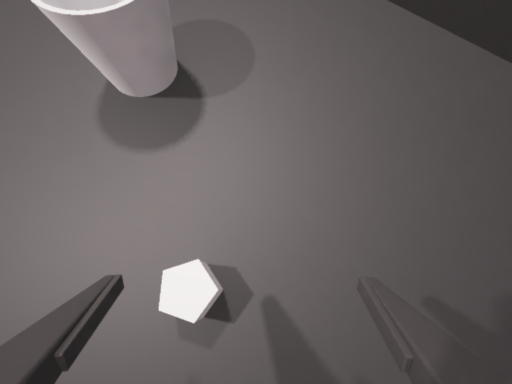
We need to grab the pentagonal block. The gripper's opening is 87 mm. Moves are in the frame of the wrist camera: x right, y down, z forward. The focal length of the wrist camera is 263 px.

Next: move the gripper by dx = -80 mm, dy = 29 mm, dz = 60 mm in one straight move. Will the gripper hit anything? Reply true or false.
true

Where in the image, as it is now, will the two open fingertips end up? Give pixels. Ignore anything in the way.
[40, 295] and [186, 295]

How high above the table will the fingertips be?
17 mm

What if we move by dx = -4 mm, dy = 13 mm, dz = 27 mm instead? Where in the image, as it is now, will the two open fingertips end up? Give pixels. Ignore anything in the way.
[142, 289] and [326, 290]

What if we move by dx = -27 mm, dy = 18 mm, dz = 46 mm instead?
[117, 285] and [276, 286]
